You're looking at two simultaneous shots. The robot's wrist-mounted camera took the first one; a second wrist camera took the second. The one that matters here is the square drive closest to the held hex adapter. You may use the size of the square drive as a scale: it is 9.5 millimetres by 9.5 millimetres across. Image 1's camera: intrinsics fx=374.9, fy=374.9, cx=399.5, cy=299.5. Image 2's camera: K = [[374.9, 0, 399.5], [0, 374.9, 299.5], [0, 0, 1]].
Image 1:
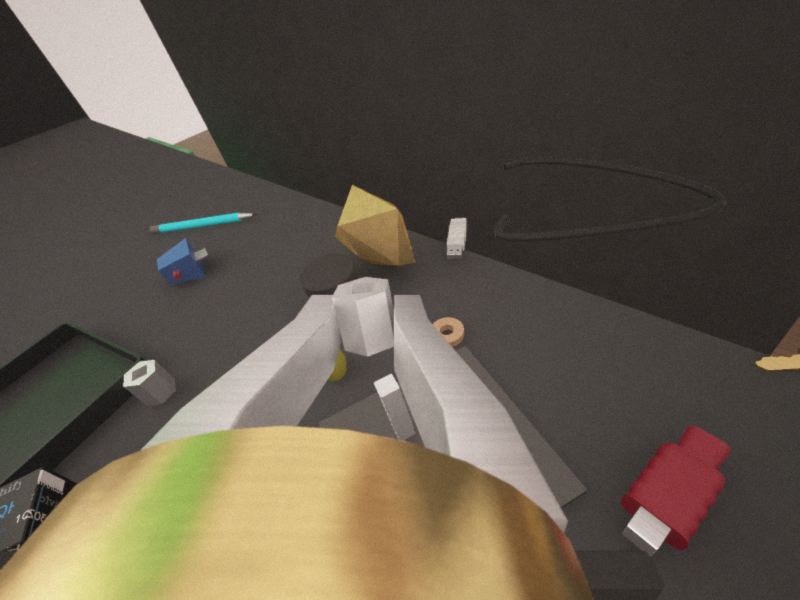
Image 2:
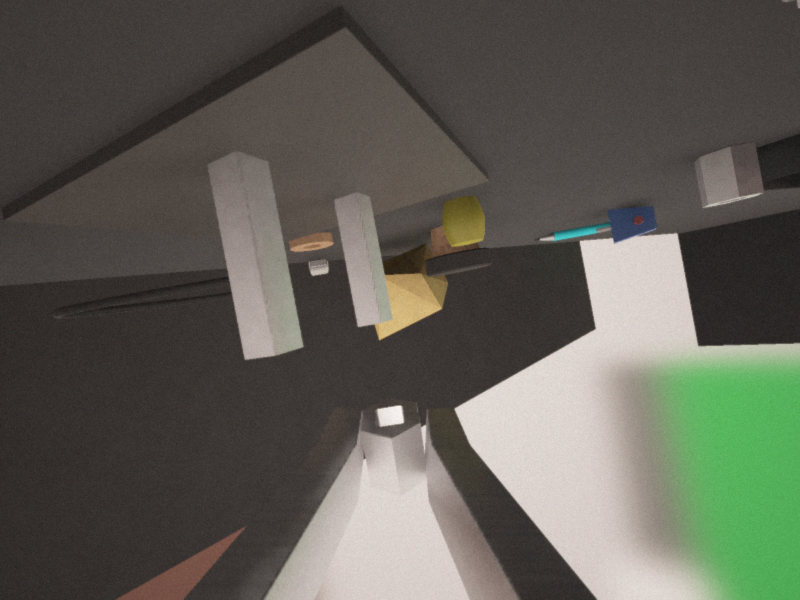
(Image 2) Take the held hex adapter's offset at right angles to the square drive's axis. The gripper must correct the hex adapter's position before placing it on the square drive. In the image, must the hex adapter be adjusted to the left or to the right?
To the right

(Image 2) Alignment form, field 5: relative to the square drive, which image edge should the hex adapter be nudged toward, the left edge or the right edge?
Right edge

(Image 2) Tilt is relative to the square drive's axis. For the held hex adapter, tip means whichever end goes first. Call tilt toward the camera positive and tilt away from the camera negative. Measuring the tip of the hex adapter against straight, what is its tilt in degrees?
+18°

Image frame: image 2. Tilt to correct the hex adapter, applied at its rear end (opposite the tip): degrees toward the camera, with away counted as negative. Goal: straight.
18°

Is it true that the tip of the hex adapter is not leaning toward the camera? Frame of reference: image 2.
No
